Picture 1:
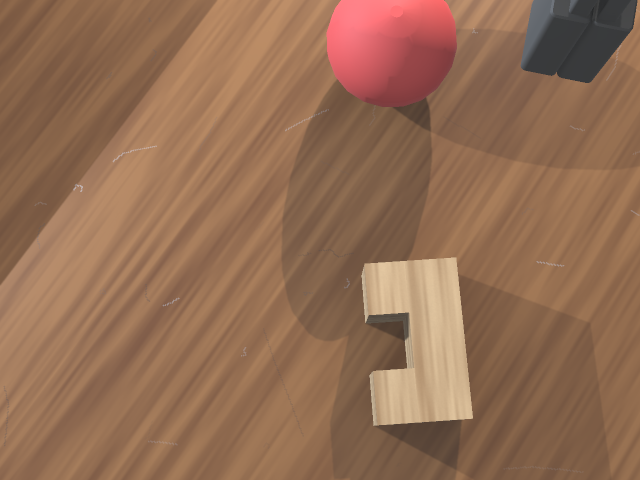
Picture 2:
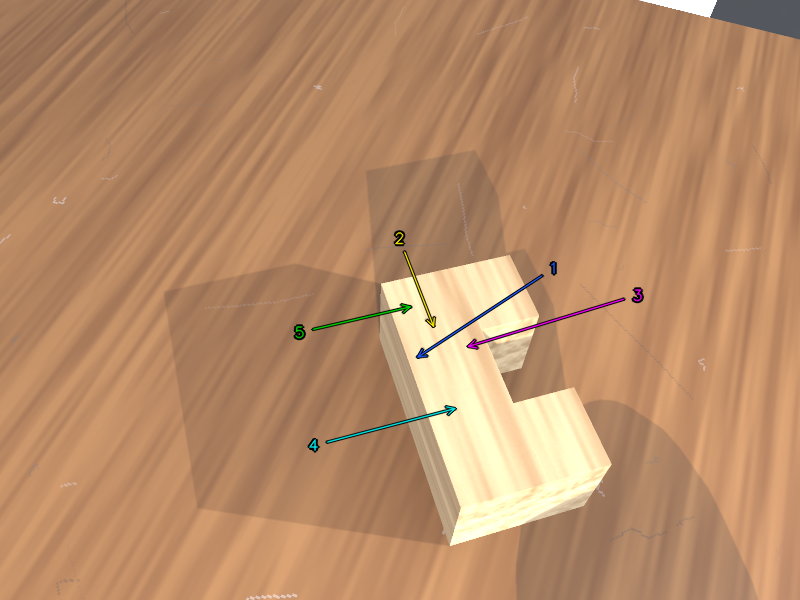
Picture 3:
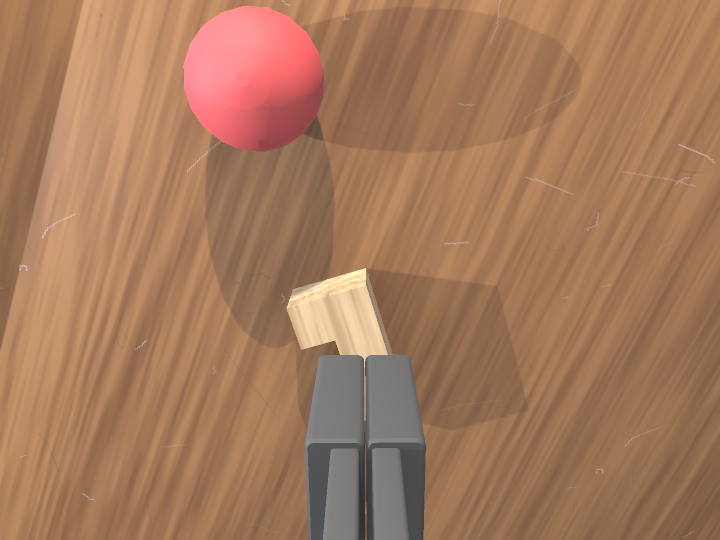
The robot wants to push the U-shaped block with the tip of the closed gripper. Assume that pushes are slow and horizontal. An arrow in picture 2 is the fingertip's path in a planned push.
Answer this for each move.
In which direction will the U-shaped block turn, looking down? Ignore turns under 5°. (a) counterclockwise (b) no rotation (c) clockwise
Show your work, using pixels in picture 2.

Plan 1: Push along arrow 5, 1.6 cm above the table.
Center of mass: (474, 395)
Path: (312, 329) to (410, 306)
Looking along the push, its line passes 3.5 cm left of the center of mass.
Pushing on the left turns it clockwise.
Answer: c
